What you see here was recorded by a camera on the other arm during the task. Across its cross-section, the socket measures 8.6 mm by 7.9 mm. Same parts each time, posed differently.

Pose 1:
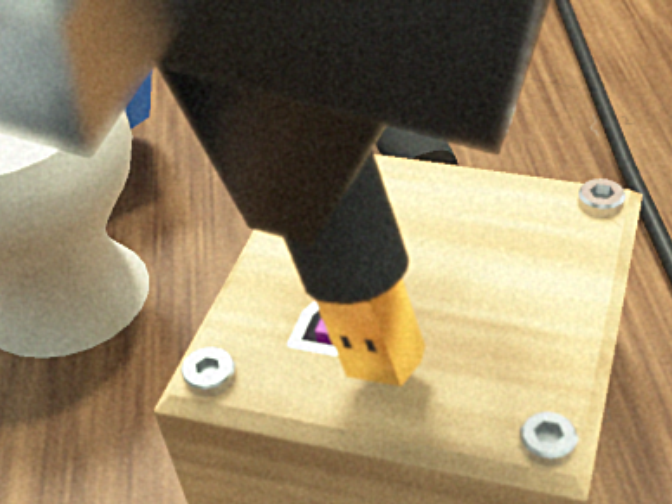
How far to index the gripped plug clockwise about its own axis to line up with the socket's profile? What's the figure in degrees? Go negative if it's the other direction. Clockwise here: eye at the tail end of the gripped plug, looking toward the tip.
-16
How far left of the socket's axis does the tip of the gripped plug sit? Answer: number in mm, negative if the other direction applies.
-5.6
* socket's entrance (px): [341, 324]
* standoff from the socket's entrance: 3.1 mm

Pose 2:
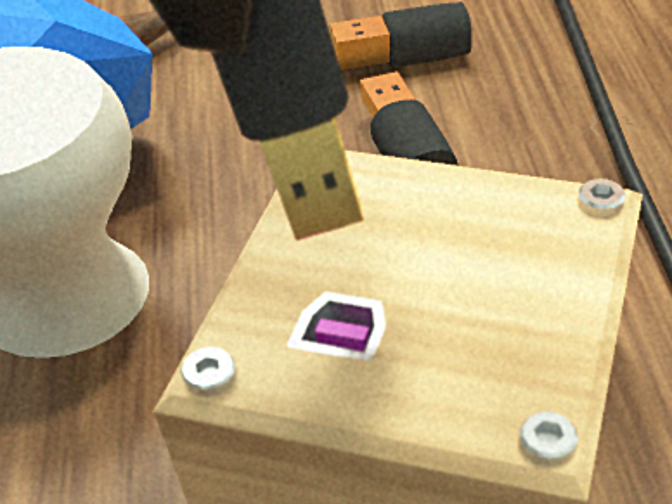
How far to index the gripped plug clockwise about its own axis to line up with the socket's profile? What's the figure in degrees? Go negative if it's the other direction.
+22
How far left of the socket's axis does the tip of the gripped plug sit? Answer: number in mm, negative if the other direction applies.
0.0
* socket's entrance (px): [341, 324]
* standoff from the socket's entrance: 15.4 mm

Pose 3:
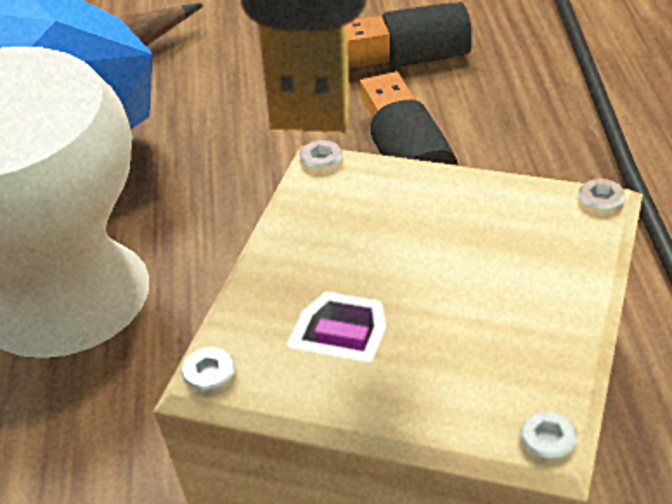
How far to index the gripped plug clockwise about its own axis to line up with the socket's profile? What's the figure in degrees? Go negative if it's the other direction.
+12
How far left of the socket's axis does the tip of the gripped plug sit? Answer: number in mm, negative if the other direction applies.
+0.7
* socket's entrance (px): [341, 324]
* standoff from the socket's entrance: 26.7 mm
